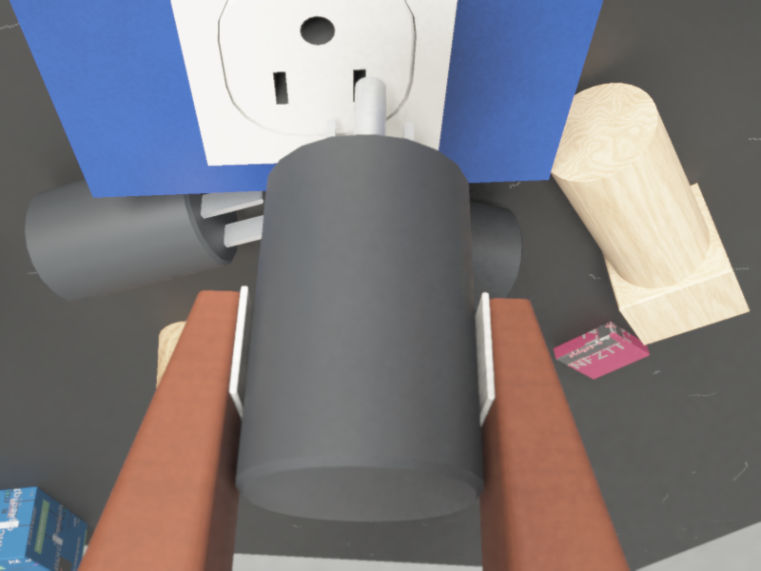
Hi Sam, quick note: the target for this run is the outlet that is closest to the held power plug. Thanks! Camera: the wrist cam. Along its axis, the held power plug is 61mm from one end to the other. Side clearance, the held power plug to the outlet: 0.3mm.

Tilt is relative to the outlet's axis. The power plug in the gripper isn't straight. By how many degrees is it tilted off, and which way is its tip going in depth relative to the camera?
5.5°, tip toward the camera
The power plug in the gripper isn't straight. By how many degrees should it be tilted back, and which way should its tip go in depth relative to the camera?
5.5°, tip away from the camera
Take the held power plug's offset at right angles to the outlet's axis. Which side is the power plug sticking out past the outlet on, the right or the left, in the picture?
right
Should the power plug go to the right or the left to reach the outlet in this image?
The left
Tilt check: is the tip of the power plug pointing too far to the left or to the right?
right
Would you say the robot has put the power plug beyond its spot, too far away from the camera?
Yes
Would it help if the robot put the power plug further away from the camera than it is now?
No
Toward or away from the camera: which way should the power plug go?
Toward the camera
